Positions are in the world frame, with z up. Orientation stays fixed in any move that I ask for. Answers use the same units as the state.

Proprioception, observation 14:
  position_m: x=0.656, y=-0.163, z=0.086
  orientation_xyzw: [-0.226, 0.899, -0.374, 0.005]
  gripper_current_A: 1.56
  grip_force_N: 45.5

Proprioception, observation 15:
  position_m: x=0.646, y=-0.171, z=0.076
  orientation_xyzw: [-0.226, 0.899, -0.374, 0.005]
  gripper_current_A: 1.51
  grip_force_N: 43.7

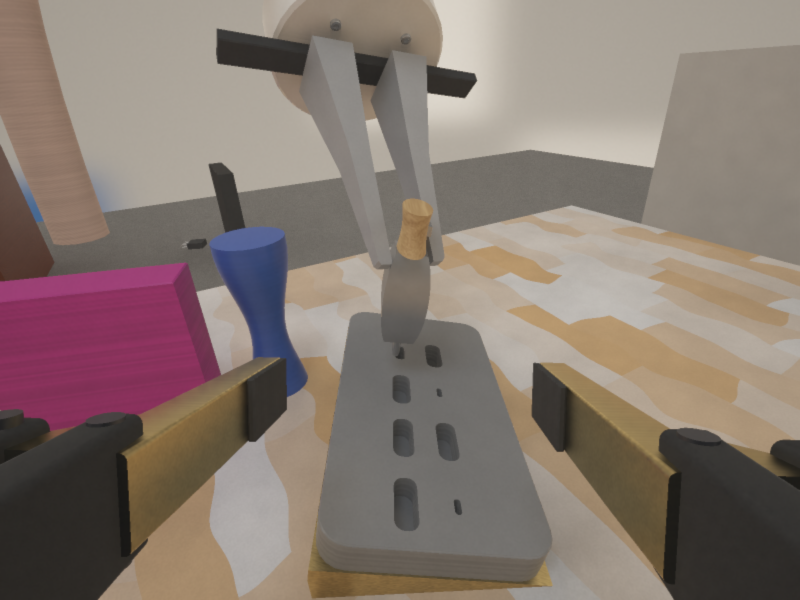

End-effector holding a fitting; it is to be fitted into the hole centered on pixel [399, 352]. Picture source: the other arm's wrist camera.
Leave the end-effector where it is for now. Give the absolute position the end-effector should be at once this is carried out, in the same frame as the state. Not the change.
x=0.646, y=-0.171, z=0.076

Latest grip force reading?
43.7 N

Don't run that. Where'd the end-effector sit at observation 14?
x=0.656, y=-0.163, z=0.086

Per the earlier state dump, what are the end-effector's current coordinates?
x=0.646, y=-0.171, z=0.076
